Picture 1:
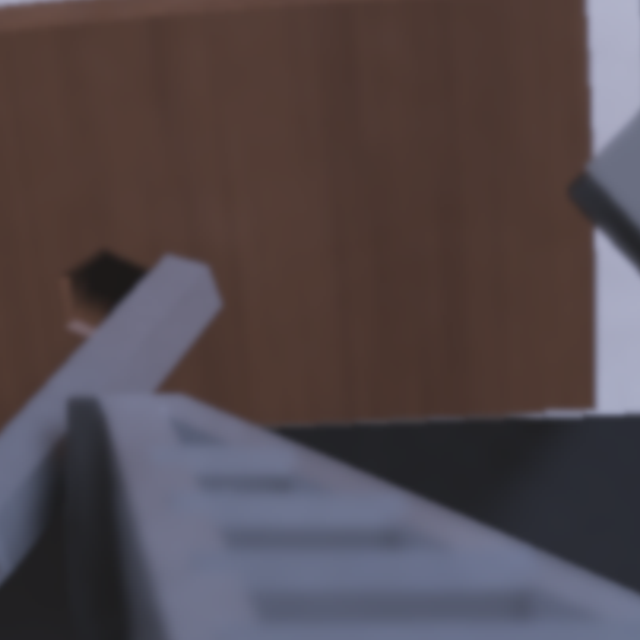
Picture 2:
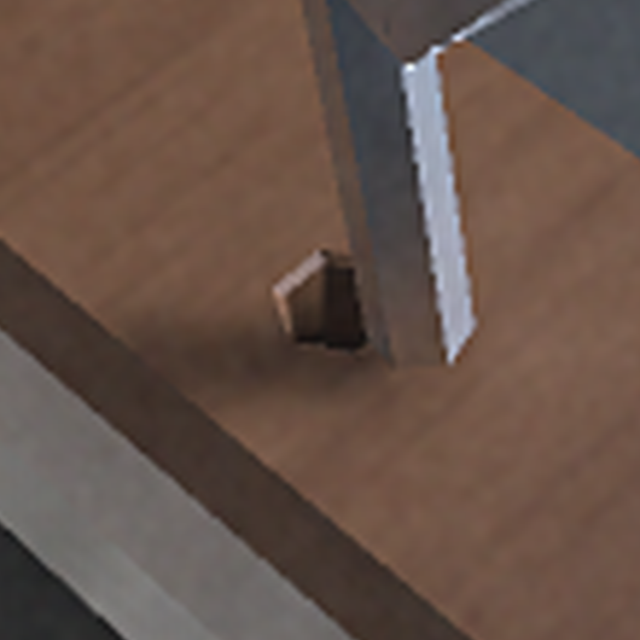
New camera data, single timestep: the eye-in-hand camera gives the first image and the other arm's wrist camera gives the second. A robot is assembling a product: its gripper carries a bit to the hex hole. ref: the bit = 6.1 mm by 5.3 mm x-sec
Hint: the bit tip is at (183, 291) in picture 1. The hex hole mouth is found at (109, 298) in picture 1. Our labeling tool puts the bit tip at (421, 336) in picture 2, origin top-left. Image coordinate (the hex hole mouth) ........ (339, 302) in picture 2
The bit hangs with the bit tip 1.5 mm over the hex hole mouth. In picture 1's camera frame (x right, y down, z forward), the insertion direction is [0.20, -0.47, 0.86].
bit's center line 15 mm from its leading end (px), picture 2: (387, 138)
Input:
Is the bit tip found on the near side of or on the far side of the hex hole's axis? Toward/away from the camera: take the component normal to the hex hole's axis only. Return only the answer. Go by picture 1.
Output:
near side
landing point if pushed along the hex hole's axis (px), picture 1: (185, 284)
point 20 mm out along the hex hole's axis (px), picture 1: (64, 411)
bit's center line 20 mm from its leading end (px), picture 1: (84, 407)
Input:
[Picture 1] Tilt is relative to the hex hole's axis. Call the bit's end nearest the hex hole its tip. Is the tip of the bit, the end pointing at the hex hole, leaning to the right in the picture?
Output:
Yes
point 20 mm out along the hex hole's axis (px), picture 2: (343, 69)
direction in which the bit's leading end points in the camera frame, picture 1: [0.40, -0.47, 0.79]
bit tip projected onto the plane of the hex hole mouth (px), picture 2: (420, 351)
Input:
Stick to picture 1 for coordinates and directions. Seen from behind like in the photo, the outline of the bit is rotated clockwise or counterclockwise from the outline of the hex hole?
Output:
counterclockwise
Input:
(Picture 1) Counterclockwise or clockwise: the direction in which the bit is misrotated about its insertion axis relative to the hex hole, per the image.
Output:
counterclockwise
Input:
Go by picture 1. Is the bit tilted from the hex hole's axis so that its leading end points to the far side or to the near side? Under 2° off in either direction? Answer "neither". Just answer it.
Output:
near side
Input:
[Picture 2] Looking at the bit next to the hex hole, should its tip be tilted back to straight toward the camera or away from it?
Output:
Its tip should be tilted back away from the camera.
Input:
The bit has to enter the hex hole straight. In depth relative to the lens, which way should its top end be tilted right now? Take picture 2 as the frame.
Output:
Toward the lens
